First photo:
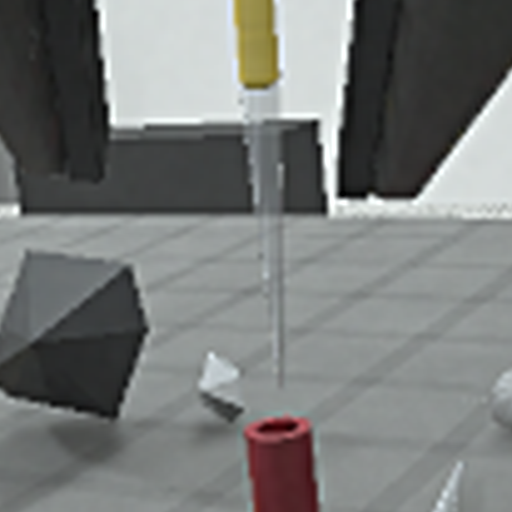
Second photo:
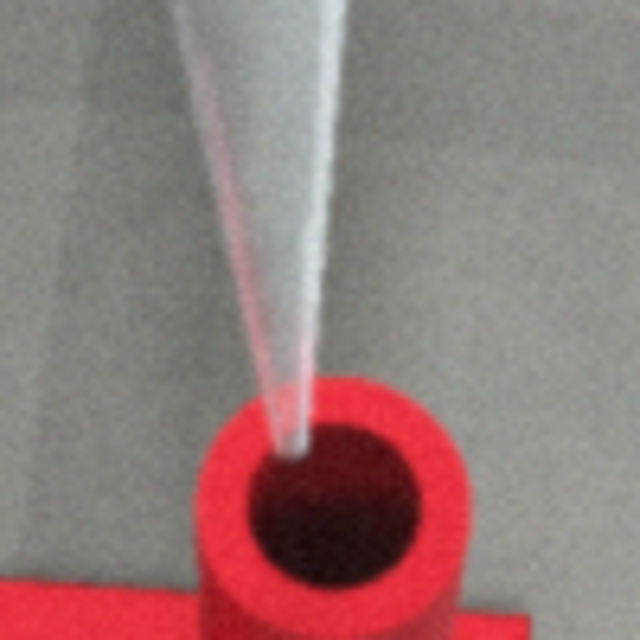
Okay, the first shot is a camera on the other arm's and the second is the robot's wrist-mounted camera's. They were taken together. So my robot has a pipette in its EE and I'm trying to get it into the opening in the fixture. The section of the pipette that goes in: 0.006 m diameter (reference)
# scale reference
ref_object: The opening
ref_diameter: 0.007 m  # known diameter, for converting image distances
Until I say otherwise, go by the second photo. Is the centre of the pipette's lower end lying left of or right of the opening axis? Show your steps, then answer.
Lower end at (290,443), opening at (333,506)
Gap along the axis ≈ 6.6 mm
Pushed straight in, it lands at (287,498)
Its miss has a component of 46.5 px left
Scale that way ≈ 25.5 px/mm
Offset = 46.5 / 25.5 = 1.8 mm
Final answer: left
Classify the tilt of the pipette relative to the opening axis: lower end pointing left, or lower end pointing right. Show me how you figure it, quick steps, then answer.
Lower end at (290,443)
30 mm back along its center line: (267,128)
If it were straight, that would be at (304,132)
The difference has a component of 37.5 px left
At about 31.48 px/mm, that's 37.5 / 31.48 = 1.2 mm
Its back end leans asin(1.2 / 30) = 2° that way, so its lower end points right
Final answer: right
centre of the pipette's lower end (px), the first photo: (283,389)
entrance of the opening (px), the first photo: (277,427)
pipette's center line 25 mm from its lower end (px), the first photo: (271,235)
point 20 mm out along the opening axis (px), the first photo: (264,307)
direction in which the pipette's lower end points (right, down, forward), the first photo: [0.08, 0.94, 0.35]
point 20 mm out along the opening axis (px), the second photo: (347,326)
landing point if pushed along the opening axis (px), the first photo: (287,428)
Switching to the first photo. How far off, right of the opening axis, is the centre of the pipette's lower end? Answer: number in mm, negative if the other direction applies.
1.5
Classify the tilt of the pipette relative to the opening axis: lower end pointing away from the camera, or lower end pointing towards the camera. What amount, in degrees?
away, 1°
